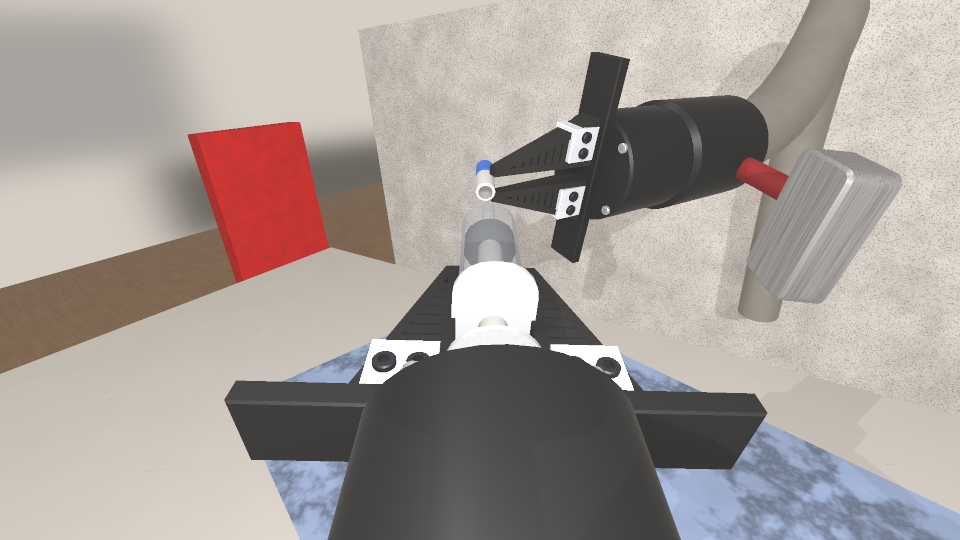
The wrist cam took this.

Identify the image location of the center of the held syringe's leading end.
(488, 206)

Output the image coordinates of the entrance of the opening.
(485, 192)

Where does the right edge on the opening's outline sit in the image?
(492, 192)

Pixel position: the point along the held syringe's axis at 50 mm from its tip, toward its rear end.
(490, 270)

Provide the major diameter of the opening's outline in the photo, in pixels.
14 px

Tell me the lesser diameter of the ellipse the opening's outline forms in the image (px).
13 px

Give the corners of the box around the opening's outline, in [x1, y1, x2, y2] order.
[478, 185, 492, 198]

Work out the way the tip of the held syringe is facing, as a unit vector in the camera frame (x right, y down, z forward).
[0.00, -0.56, 0.83]

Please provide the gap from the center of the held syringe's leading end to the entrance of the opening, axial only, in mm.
11.6 mm

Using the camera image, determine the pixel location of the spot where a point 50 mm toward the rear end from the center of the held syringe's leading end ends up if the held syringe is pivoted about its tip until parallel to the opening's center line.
(490, 270)

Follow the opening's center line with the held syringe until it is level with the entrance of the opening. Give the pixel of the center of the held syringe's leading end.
(487, 195)

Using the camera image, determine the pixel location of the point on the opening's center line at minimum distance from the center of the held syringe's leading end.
(485, 203)

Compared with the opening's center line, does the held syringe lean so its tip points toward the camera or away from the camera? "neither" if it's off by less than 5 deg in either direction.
neither

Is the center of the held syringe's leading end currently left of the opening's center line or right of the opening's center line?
right

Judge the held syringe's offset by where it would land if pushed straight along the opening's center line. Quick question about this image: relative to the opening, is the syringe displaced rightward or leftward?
It's displaced rightward.

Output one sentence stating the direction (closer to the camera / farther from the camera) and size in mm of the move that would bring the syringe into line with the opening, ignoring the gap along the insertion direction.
Move it 1.4 mm closer to the camera.

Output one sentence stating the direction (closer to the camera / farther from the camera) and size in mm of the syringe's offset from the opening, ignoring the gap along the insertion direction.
The syringe is 1.4 mm farther from the camera.
